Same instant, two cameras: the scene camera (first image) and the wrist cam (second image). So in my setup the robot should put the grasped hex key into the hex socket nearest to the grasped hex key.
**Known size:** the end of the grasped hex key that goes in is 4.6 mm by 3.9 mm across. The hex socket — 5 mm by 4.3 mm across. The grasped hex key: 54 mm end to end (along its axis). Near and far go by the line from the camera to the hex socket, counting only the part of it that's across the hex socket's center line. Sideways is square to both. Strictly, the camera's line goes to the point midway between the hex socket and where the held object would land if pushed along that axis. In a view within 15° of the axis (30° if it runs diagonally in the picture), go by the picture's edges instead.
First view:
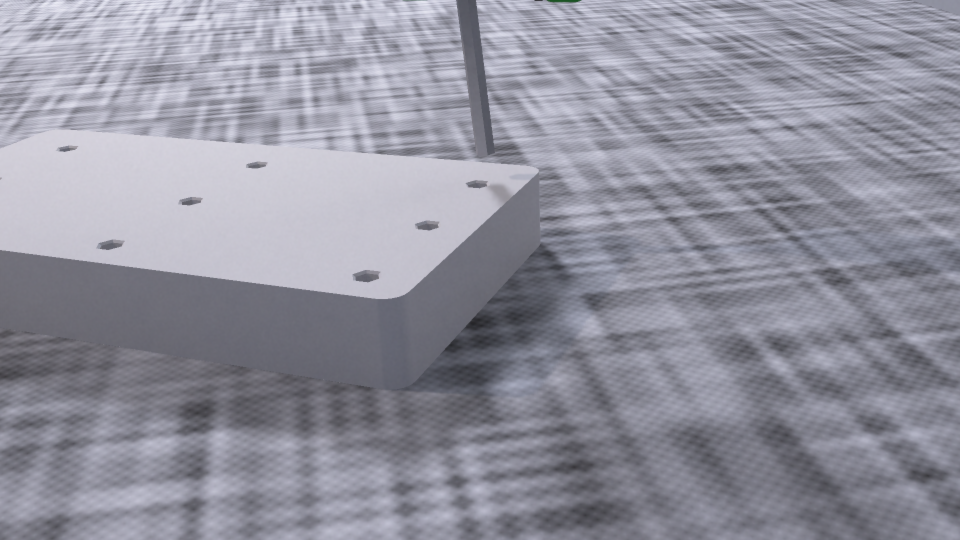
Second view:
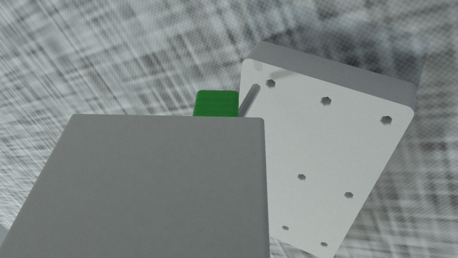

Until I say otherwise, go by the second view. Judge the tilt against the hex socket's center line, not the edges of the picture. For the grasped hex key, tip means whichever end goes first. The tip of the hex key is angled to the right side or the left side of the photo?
It is angled to the left side.
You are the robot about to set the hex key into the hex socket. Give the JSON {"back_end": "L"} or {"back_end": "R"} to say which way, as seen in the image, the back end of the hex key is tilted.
{"back_end": "R"}
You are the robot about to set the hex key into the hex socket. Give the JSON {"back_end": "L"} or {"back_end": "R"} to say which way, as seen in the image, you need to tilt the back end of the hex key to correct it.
{"back_end": "L"}
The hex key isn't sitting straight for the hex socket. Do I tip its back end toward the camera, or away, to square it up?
Toward
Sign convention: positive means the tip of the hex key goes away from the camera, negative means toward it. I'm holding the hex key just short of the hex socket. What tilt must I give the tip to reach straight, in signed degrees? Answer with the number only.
4
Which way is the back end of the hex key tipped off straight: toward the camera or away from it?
The back end is tipped away from the camera.
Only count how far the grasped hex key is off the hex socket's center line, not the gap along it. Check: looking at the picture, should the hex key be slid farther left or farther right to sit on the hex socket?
Farther right
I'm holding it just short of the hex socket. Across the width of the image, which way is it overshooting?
To the left.
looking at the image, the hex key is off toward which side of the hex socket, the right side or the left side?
the left side
